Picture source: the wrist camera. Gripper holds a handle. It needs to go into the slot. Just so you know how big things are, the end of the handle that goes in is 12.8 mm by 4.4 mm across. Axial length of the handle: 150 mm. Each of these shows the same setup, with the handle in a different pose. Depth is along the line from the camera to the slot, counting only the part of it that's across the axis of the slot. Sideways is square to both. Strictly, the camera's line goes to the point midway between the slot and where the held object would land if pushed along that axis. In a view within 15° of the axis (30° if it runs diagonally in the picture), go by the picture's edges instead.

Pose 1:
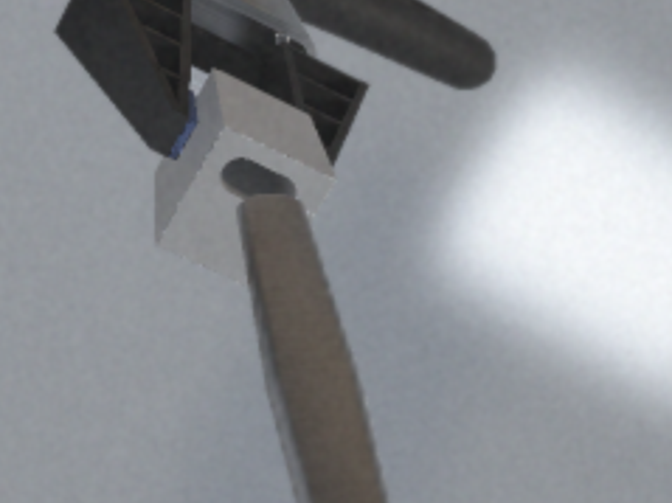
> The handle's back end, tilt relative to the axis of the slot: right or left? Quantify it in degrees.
0°
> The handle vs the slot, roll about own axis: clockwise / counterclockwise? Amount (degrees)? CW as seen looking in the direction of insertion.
28° counterclockwise
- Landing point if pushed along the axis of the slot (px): [257, 158]
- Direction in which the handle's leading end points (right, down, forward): [-0.03, -0.30, 0.95]

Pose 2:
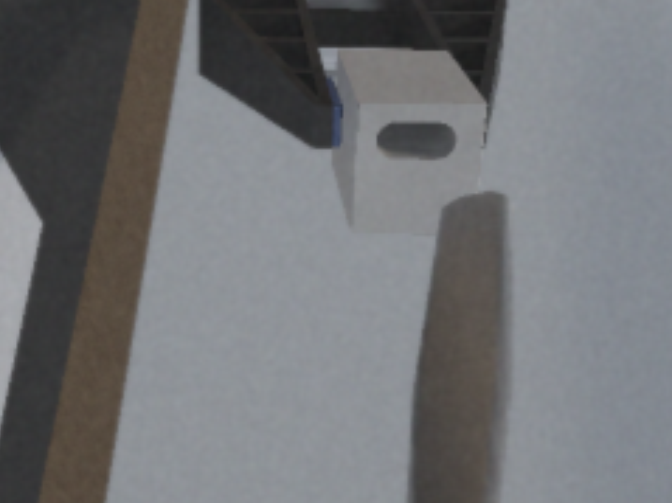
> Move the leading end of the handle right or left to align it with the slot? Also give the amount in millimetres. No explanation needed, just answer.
4.9 mm left
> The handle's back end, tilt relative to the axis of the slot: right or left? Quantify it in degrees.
15° left
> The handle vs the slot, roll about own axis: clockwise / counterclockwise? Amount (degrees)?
22° counterclockwise
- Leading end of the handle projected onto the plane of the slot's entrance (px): [440, 136]
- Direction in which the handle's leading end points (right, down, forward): [0.31, -0.31, 0.90]

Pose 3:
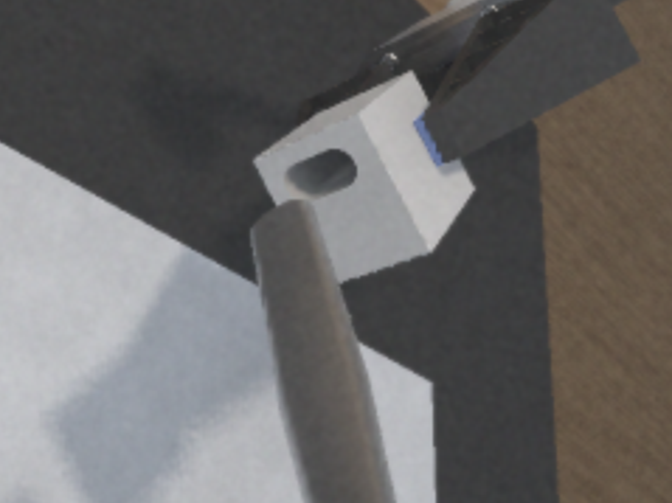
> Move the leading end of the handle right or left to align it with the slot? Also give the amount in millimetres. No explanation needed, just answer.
0.2 mm right
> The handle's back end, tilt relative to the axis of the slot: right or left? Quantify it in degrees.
30° right
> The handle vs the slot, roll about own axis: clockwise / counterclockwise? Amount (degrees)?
1° clockwise
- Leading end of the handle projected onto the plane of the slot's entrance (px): [318, 178]
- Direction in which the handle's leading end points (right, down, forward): [-0.02, -0.28, 0.96]

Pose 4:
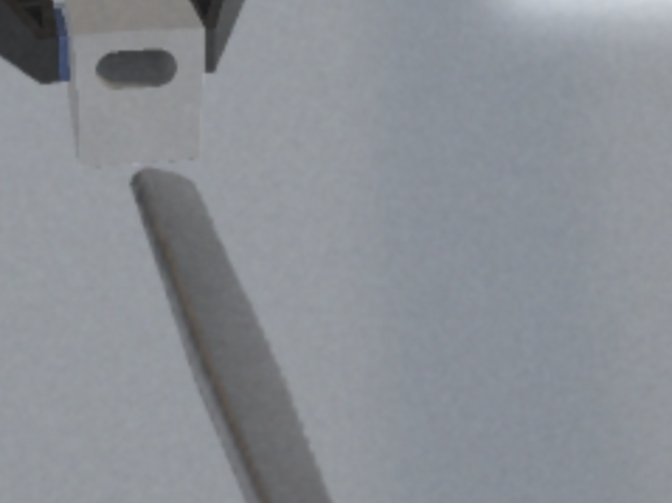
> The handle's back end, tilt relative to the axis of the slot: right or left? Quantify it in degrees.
2° right
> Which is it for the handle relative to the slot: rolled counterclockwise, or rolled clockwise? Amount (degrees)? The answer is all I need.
19° clockwise
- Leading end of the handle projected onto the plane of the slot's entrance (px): [139, 108]
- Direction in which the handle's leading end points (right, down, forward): [-0.22, -0.36, 0.91]

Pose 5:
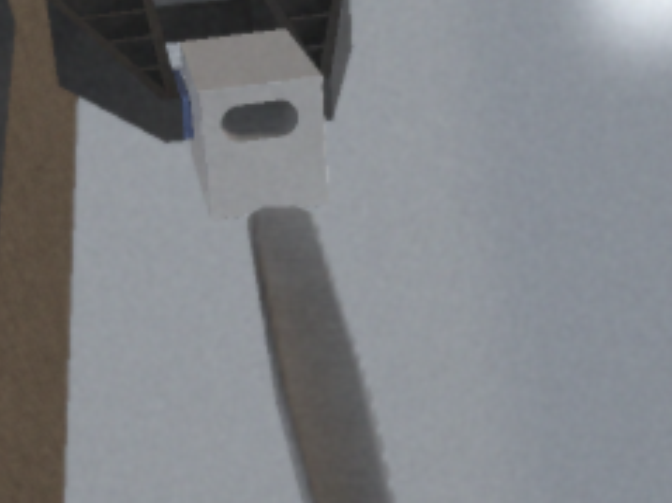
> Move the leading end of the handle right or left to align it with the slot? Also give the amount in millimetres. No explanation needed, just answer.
4.2 mm right
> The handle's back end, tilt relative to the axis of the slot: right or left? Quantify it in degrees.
5° left
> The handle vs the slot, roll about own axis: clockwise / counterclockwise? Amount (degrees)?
6° clockwise
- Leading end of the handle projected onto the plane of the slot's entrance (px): [252, 150]
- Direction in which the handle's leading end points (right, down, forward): [-0.02, -0.28, 0.96]

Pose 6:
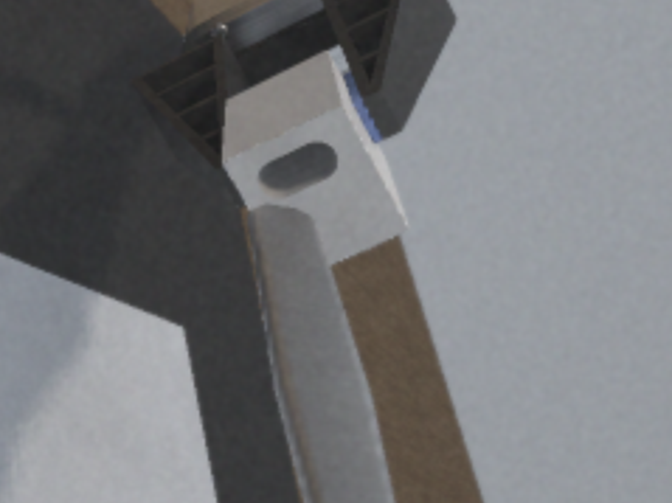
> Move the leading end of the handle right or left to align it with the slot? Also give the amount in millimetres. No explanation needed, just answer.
4.2 mm right
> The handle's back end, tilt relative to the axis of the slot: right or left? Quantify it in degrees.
4° right
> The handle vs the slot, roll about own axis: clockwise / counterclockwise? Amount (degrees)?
39° clockwise
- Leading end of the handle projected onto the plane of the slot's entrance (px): [277, 181]
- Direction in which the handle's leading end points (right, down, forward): [-0.02, -0.28, 0.96]

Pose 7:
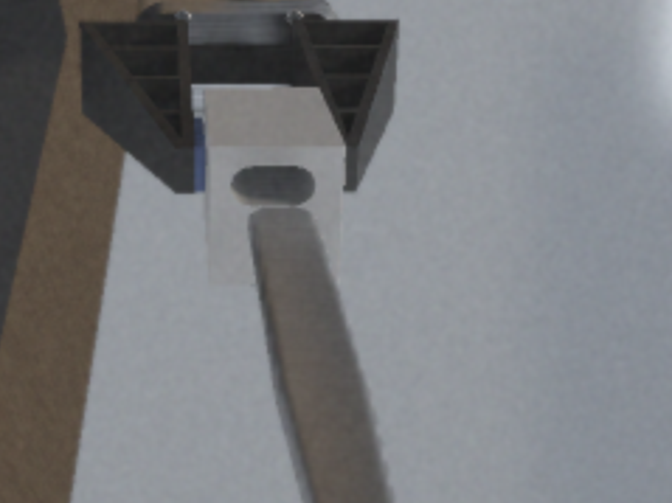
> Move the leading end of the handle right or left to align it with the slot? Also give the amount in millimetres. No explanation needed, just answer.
0.0 mm
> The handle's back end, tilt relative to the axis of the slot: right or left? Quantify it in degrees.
0°
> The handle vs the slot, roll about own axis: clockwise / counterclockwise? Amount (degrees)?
0°
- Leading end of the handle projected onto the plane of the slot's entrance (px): [273, 186]
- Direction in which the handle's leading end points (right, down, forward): [-0.02, -0.28, 0.96]

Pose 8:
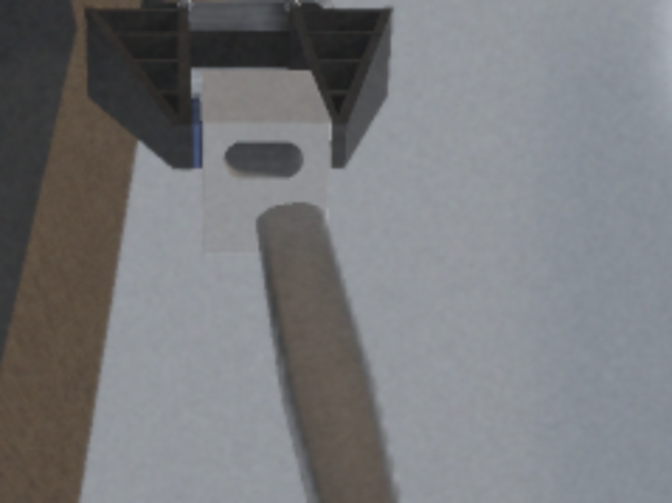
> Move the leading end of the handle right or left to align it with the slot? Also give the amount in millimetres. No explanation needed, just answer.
2.7 mm left
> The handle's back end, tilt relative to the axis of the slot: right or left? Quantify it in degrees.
0°
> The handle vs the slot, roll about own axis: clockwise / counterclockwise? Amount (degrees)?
10° counterclockwise
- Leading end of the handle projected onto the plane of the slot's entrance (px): [276, 160]
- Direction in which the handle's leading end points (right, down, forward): [0.00, -0.28, 0.96]
